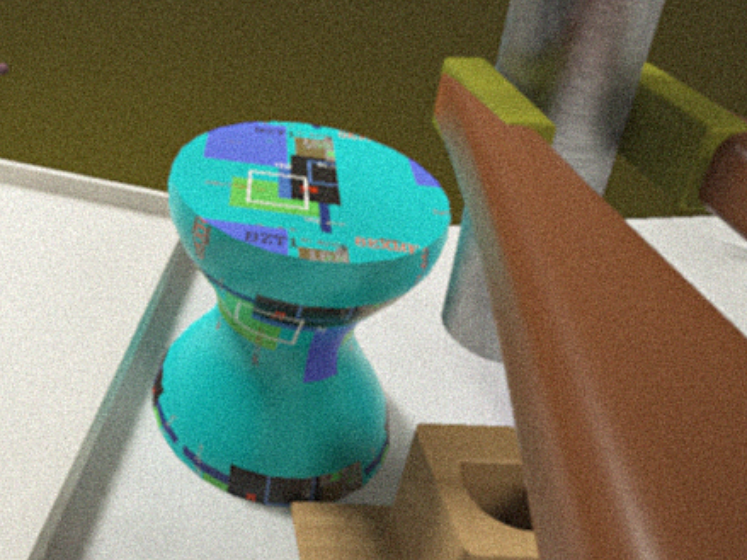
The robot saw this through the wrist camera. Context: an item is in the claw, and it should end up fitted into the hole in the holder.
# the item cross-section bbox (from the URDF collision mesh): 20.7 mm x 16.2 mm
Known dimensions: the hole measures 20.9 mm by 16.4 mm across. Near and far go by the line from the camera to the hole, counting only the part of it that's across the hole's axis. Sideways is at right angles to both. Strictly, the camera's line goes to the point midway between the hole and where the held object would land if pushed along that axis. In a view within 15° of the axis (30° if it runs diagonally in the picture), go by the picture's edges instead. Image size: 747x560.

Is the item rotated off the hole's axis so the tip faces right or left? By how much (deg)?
Right, 3°

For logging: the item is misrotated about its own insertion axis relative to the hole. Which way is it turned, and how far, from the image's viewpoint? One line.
clockwise 2 degrees

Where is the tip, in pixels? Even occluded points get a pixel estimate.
(496, 327)

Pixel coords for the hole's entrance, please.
(510, 484)

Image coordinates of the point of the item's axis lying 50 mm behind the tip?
(559, 90)

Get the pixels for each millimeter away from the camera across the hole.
3.3

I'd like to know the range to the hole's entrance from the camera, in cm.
19.2 cm

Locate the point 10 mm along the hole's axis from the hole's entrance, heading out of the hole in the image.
(523, 452)

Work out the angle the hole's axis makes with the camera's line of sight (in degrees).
46°

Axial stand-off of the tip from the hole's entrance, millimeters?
41.3 mm

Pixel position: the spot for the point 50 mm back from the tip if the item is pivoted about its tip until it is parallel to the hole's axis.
(575, 91)

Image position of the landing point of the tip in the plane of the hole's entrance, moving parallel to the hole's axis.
(447, 474)
